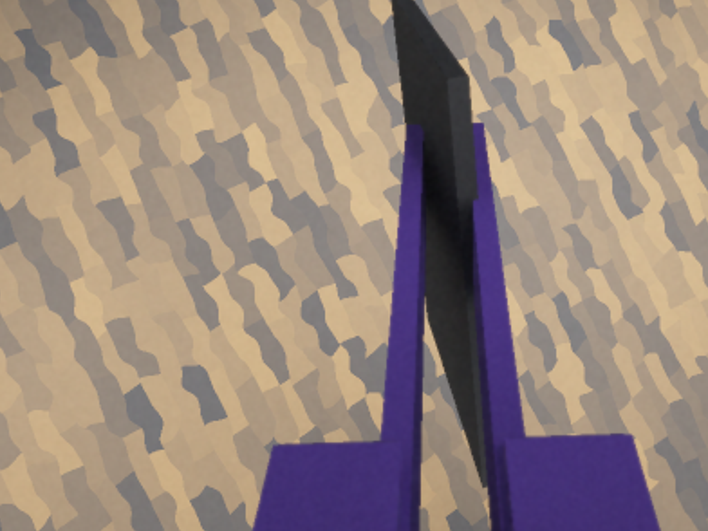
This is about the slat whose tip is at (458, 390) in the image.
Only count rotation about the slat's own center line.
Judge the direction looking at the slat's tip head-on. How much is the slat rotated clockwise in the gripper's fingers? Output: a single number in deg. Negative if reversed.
14
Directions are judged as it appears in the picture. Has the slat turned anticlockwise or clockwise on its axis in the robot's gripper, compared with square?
anticlockwise
